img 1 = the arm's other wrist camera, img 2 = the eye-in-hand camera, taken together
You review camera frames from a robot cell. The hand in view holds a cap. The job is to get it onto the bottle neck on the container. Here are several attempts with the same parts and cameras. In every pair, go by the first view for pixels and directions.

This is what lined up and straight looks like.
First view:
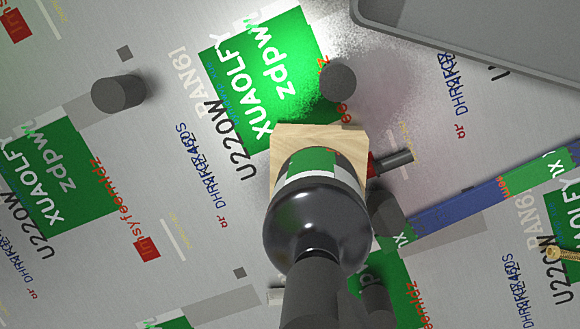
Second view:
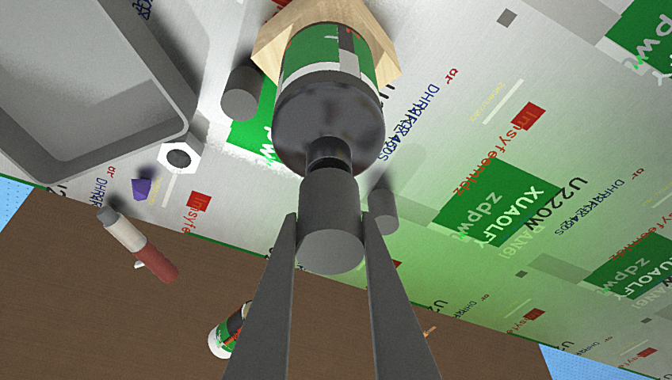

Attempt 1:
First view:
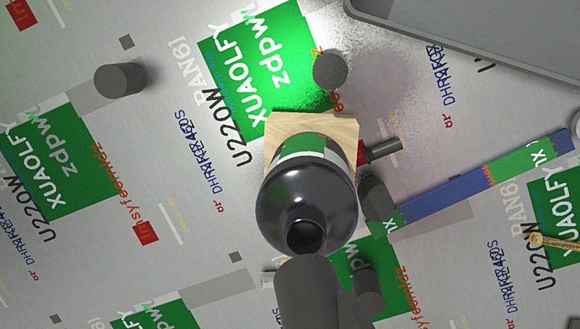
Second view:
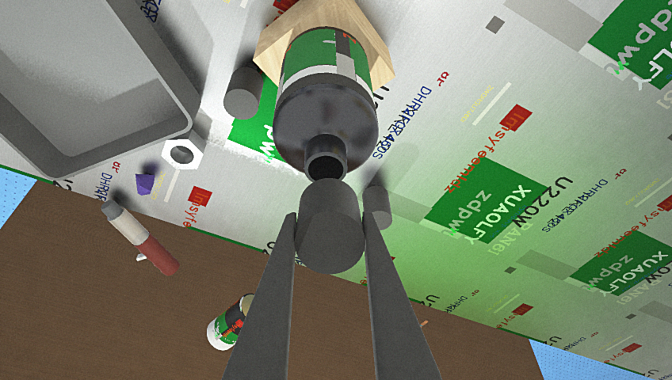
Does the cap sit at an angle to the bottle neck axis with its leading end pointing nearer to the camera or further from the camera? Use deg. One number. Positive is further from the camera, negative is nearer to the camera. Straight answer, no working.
-12
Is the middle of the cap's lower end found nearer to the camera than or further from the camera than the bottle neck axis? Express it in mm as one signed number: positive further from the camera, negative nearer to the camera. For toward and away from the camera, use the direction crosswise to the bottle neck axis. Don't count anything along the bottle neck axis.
+2

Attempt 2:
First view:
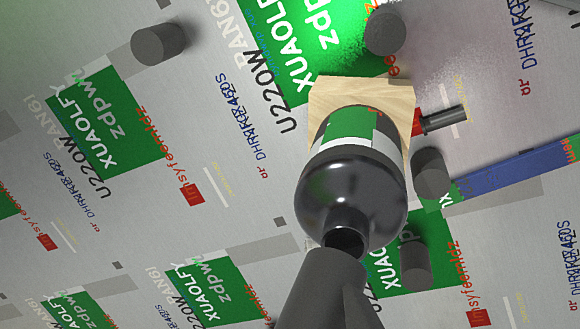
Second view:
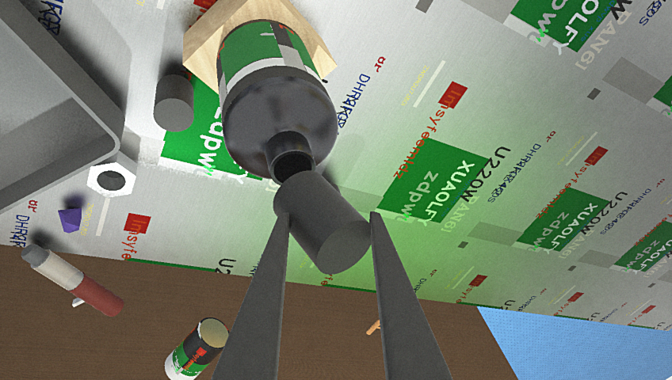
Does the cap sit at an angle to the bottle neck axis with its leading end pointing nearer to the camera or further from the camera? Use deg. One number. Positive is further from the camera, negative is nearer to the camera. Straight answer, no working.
-16
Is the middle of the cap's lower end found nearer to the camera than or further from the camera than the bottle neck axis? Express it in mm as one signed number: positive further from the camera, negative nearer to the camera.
-1

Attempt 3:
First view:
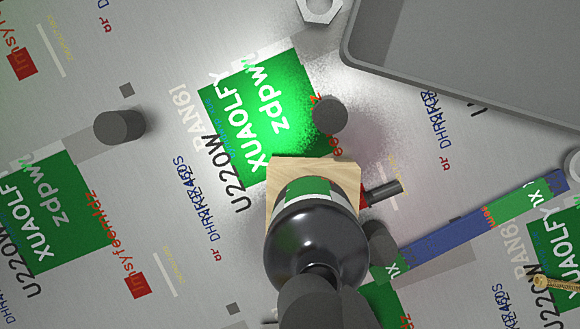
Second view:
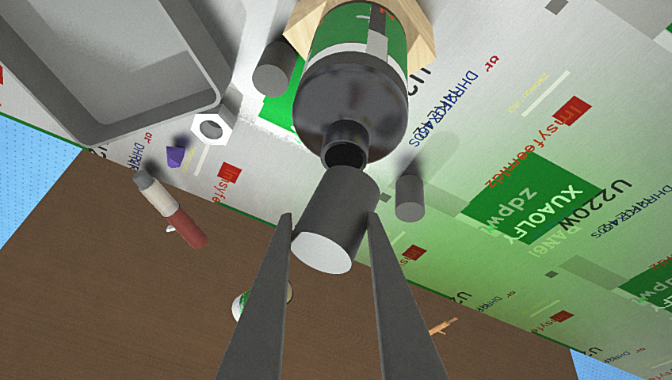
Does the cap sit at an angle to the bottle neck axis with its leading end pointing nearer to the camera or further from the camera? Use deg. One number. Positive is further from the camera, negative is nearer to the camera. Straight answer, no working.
+15
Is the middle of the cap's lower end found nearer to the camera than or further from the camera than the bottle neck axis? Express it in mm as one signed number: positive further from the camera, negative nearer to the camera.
+1

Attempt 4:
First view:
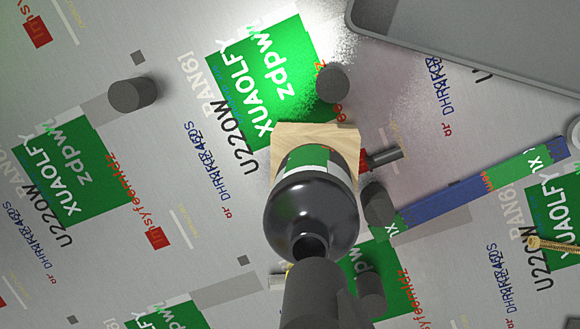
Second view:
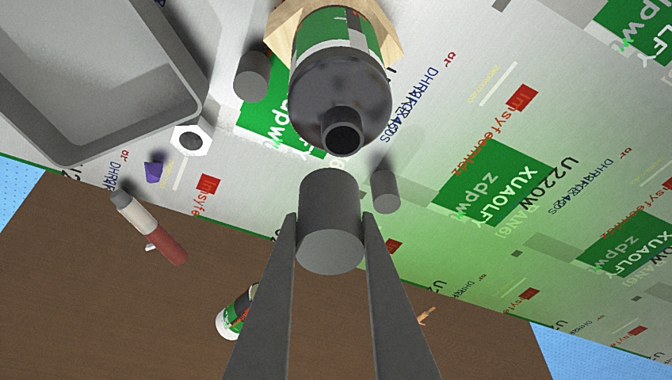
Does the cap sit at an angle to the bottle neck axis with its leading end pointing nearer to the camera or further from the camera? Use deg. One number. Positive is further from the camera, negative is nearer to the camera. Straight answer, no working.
+1
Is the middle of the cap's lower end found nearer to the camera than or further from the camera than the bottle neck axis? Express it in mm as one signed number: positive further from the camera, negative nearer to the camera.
-5
